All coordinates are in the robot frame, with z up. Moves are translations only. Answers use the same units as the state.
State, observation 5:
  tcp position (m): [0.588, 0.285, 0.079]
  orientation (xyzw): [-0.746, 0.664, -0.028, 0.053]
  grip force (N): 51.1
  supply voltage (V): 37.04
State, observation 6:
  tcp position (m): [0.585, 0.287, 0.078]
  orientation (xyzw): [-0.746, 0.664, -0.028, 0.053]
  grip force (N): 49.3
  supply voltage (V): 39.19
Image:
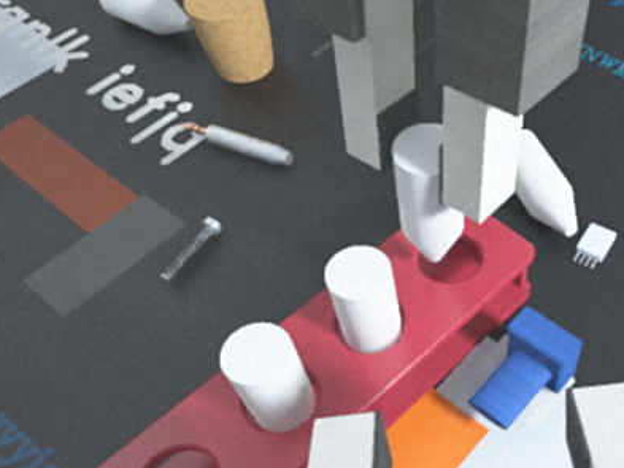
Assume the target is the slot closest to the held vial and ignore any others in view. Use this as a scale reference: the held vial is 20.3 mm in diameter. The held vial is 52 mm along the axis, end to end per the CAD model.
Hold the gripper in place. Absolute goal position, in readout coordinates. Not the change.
[0.585, 0.287, 0.078]

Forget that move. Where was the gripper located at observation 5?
[0.588, 0.285, 0.079]

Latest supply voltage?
39.19 V
